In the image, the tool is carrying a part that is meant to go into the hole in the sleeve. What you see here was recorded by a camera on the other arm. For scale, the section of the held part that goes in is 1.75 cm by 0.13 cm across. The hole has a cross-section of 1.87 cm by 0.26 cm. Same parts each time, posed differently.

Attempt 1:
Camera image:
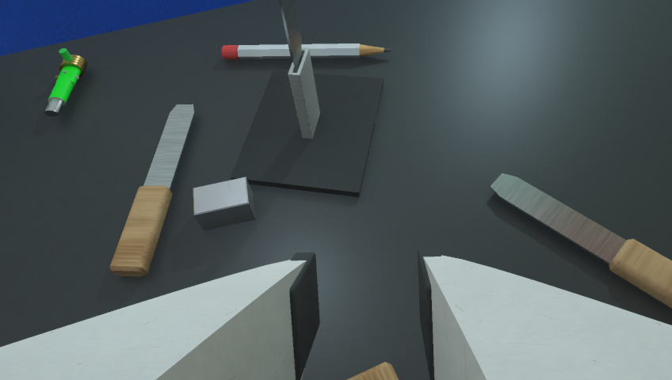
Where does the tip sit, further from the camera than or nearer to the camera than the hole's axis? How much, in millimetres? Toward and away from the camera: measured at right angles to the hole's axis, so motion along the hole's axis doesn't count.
0.0 mm

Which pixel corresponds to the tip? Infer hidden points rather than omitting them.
(298, 60)

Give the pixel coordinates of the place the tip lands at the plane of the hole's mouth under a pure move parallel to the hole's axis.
(298, 60)

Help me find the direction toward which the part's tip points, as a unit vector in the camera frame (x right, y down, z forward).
[0.09, 0.57, 0.82]

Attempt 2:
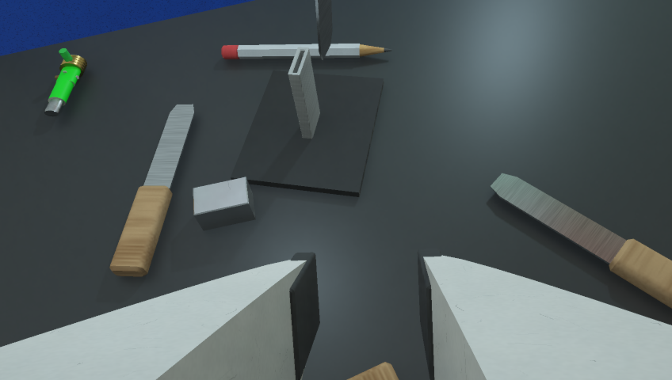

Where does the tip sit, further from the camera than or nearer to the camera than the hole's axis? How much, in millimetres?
nearer, 4.8 mm

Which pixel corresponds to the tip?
(326, 52)

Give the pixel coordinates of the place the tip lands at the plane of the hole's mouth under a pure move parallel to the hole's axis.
(327, 61)

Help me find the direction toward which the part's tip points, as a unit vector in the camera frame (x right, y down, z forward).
[0.02, 0.50, 0.87]

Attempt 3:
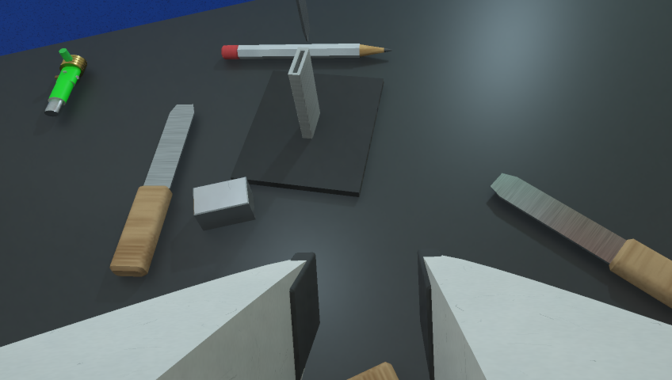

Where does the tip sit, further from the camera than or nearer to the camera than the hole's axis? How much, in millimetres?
further, 2.2 mm

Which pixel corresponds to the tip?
(308, 35)

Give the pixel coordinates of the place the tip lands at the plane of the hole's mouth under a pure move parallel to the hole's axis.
(311, 55)

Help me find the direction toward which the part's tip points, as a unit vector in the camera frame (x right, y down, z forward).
[0.14, 0.64, 0.75]

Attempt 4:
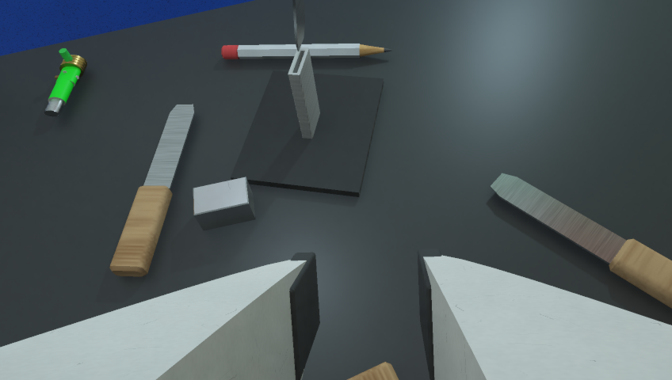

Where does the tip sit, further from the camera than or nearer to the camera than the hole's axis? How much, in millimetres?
nearer, 1.2 mm

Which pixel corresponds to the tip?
(300, 44)

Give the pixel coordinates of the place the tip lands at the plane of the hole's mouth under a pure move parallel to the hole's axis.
(303, 61)

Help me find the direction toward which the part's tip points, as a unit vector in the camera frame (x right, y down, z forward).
[-0.02, 0.57, 0.82]

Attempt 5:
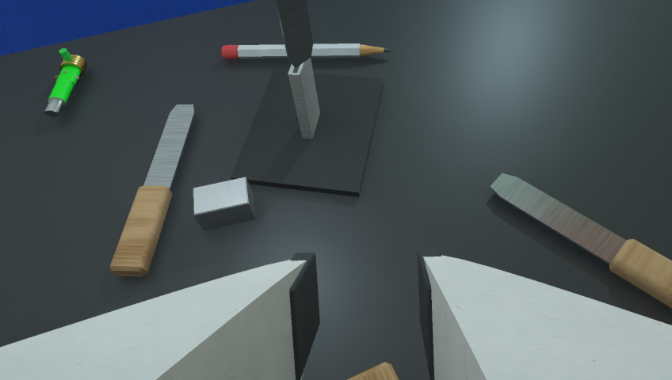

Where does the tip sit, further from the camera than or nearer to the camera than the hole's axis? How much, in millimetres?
nearer, 5.1 mm

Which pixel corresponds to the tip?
(302, 62)

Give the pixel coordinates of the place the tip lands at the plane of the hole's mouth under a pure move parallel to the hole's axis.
(303, 66)

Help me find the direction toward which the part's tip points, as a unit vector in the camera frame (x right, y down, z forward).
[0.10, 0.57, 0.81]

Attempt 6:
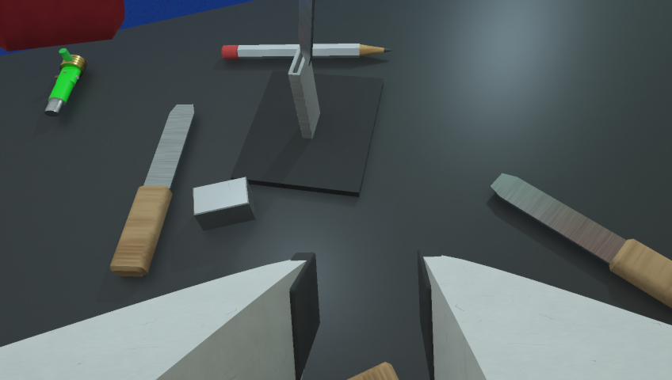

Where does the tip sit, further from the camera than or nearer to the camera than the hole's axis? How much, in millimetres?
nearer, 2.7 mm

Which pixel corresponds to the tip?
(304, 58)

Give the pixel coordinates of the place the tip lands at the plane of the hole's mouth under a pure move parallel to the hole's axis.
(305, 62)

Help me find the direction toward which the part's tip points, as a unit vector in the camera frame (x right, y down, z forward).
[-0.07, 0.54, 0.84]

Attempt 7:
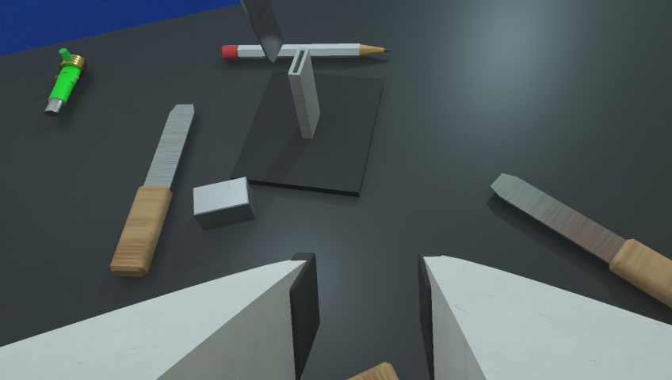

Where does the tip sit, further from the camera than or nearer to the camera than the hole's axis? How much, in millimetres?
further, 4.5 mm

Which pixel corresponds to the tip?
(277, 54)

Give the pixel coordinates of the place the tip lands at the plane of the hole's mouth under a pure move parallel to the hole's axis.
(278, 59)

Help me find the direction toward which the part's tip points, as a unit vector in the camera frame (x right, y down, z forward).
[0.14, 0.34, 0.93]

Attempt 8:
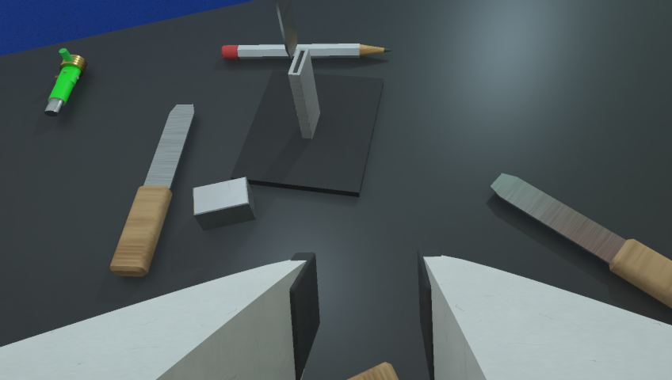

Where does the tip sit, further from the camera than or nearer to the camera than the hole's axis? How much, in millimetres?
further, 1.7 mm

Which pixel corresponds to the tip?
(293, 52)

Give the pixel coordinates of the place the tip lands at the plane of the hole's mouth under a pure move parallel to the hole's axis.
(295, 59)

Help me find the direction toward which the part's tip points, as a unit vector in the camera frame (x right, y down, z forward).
[0.09, 0.57, 0.82]
